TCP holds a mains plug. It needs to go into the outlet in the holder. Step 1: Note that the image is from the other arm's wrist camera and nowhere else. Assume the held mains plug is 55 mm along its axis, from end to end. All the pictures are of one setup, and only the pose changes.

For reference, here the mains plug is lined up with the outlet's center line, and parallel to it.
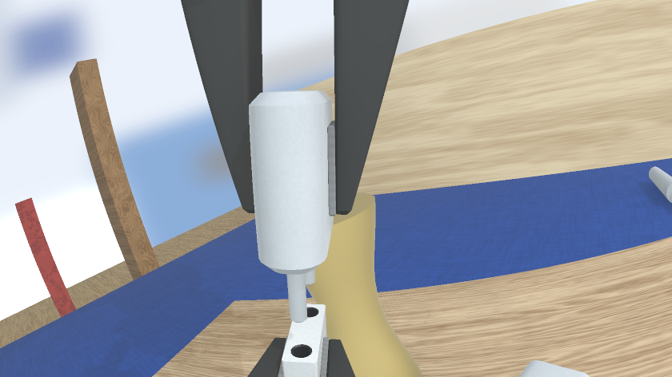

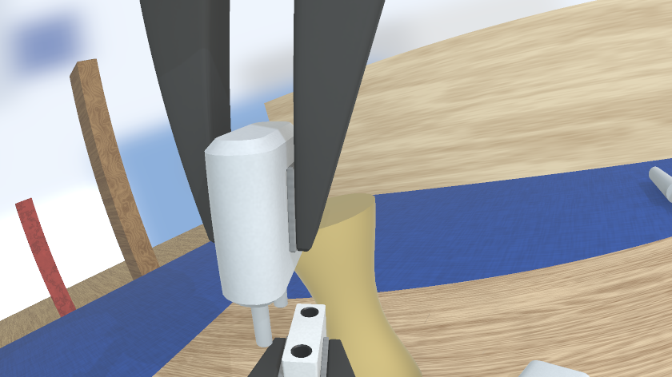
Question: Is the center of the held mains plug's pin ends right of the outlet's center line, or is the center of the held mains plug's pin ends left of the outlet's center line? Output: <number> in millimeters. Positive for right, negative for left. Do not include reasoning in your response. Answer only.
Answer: -9.1
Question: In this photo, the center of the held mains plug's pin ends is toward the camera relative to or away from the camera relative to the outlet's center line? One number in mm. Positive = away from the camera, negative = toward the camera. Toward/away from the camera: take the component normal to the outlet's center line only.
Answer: 1.8
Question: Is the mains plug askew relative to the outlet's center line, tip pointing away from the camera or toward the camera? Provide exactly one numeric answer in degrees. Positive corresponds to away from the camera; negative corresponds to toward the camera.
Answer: 1.2
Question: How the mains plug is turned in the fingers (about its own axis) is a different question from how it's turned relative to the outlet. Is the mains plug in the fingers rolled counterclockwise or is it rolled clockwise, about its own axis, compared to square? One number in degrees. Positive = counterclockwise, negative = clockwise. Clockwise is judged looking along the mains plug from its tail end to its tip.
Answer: 0.0
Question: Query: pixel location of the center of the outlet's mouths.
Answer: (305, 330)
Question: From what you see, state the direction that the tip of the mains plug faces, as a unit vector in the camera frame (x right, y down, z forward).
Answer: [0.01, 0.97, 0.26]

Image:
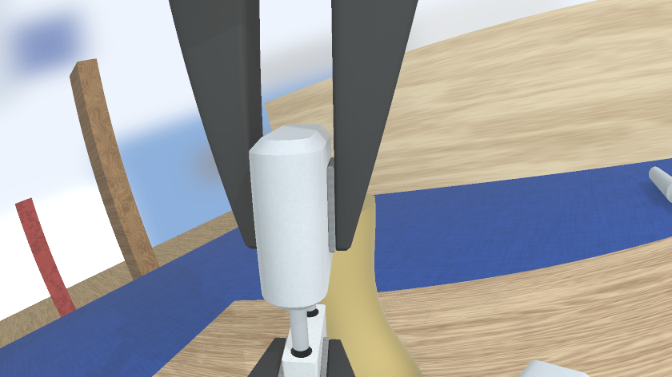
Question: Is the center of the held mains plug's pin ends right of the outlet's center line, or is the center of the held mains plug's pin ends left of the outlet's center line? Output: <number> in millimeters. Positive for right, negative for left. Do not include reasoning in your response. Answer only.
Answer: 0.0
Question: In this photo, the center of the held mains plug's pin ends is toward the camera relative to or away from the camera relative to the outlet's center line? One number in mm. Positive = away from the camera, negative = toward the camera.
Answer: -0.3
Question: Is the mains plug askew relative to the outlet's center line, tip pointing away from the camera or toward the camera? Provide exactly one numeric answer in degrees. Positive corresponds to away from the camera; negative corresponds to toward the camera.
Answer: -0.1
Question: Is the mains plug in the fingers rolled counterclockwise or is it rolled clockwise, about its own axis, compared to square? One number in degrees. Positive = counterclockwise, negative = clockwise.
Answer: 0.0
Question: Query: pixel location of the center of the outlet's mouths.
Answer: (305, 330)
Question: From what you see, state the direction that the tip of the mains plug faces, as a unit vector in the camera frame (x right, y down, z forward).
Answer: [0.02, 0.97, 0.23]

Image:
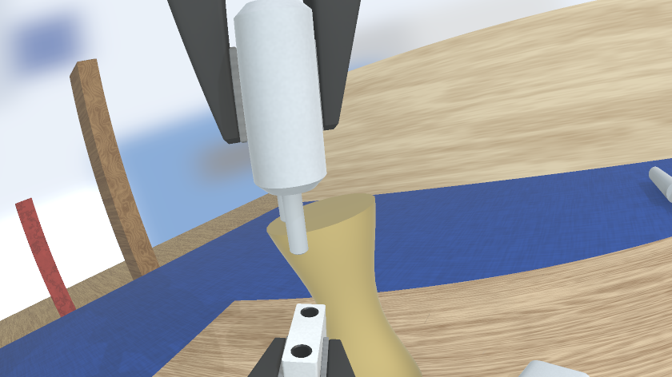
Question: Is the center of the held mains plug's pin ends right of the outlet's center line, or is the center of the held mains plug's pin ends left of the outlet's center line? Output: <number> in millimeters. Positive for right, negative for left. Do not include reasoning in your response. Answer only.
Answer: -1.8
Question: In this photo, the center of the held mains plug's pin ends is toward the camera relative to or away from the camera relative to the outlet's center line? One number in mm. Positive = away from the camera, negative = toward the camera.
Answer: 1.3
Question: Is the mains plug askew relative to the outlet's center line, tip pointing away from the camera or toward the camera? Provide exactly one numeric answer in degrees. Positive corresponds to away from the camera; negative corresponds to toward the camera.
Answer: 4.0
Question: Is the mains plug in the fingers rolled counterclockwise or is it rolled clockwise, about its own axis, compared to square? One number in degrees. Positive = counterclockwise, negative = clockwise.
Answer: 0.0
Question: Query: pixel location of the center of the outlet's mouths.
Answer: (305, 330)
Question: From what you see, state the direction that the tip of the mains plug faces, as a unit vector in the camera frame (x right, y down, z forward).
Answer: [0.08, 0.95, 0.31]

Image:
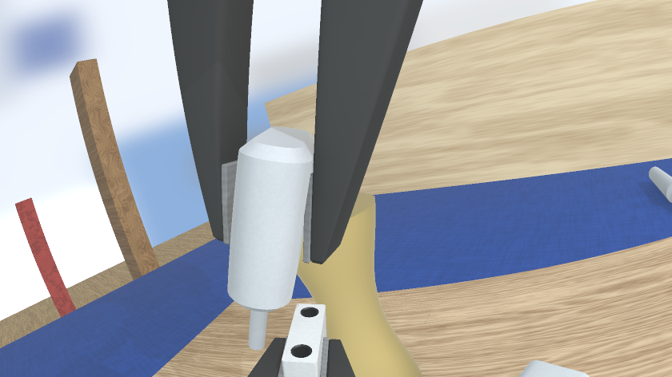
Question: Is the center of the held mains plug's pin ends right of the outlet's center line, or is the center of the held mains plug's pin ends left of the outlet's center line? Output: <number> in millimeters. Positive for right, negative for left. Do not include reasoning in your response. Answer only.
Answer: -12.4
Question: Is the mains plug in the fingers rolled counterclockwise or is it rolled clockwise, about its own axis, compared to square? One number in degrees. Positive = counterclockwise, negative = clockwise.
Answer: 19.8
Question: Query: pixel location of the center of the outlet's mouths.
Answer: (305, 330)
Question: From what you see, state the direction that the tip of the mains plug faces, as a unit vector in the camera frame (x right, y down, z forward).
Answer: [-0.17, 0.96, 0.23]
